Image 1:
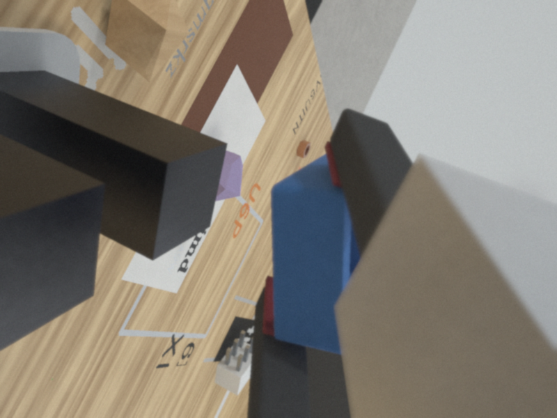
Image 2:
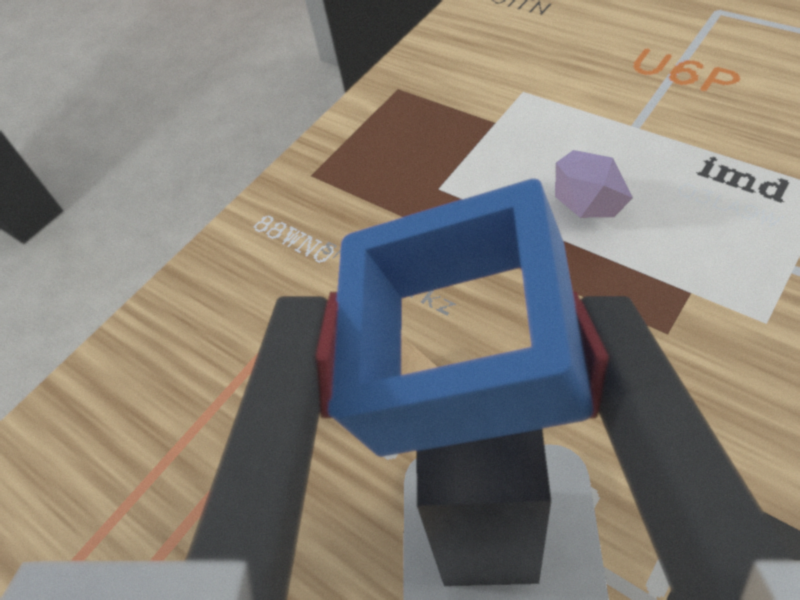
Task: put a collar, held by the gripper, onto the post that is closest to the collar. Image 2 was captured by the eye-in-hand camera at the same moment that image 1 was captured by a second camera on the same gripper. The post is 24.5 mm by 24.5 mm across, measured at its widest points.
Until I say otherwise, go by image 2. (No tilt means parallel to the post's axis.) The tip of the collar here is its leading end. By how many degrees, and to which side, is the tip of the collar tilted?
16.5° to the right
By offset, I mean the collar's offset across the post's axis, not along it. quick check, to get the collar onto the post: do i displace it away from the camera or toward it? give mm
toward the camera, 4.8 mm
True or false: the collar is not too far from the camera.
False
